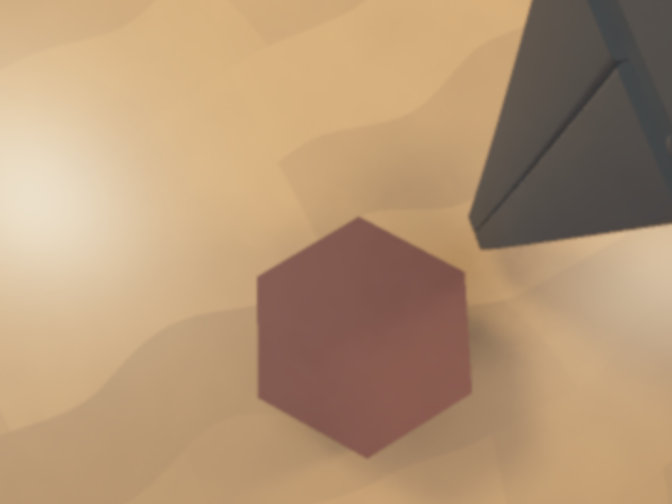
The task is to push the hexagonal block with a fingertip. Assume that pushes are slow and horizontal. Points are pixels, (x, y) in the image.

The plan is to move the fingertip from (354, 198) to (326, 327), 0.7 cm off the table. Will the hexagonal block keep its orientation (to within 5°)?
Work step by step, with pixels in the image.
In the image, it goes mostly down.
The center of mass is at (357, 341). Projected to the push's height, it's at (354, 345).
The push's line passes left of the center of mass.
Pushing down, left of the center of mass, turns it counterclockwise.
Answer: No
